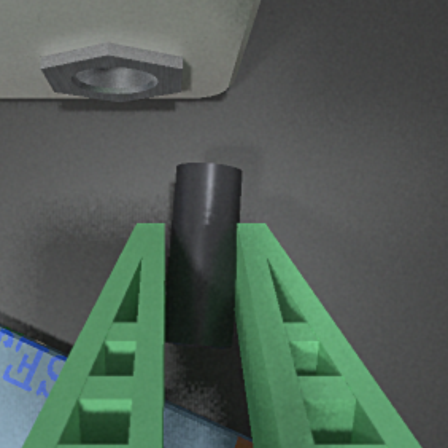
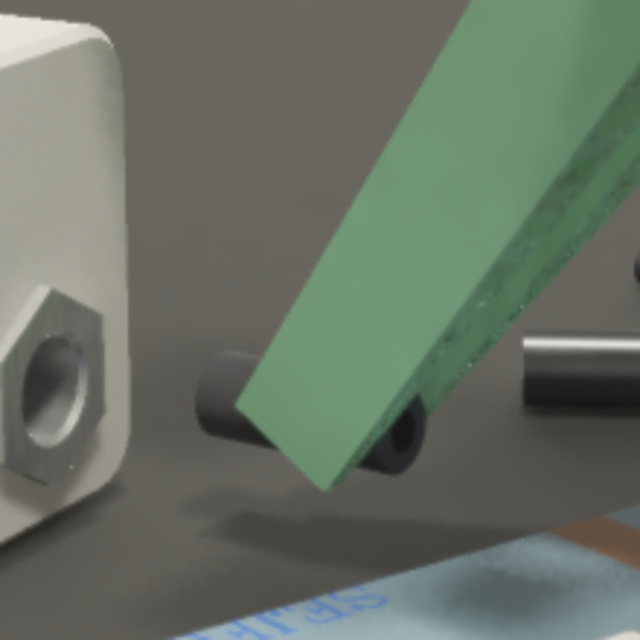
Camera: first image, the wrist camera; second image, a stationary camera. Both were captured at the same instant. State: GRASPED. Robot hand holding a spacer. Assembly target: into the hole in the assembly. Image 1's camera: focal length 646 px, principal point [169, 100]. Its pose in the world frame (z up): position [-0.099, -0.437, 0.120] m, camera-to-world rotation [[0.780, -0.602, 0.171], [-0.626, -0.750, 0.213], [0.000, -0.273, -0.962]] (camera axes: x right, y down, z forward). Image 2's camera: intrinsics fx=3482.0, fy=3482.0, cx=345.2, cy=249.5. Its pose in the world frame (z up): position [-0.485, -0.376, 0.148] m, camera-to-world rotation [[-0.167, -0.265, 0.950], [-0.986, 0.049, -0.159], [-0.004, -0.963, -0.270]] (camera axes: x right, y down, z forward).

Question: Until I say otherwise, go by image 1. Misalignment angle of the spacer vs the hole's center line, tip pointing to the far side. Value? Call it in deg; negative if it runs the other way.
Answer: 0
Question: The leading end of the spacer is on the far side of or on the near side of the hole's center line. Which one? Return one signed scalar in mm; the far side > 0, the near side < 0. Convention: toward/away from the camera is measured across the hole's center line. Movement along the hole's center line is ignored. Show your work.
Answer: Image 1: tip at [209, 169], hole at [114, 81]
Image 2: tip at [221, 393], hole at [54, 388]
Let g be the gap along the axis, d the offset away from image 1's camera, and s the offset to the right in image 1
s ≈ 15.4 mm
In image 1 it looks 13.8 mm out along the axis: 0.95 g + 0.3 d - 0.02 s = 13.8
In image 2 it looks -2.9 mm across the axis (down is positive): 0.94 d - 0.35 s = -2.9
Solving: g = 14.0 mm, d = 2.6 mm
Final answer: 2.6
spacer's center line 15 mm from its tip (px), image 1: [202, 264]
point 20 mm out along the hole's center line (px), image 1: [111, 204]
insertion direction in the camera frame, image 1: [0.00, -0.96, 0.27]
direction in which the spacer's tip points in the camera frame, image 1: [0.09, -0.96, 0.27]
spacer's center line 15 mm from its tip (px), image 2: [322, 414]
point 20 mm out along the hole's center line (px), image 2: [197, 413]
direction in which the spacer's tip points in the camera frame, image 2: [-0.83, -0.15, 0.54]
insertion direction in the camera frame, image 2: [-0.87, -0.13, 0.47]
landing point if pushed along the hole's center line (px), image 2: [124, 376]
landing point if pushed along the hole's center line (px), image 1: [207, 86]
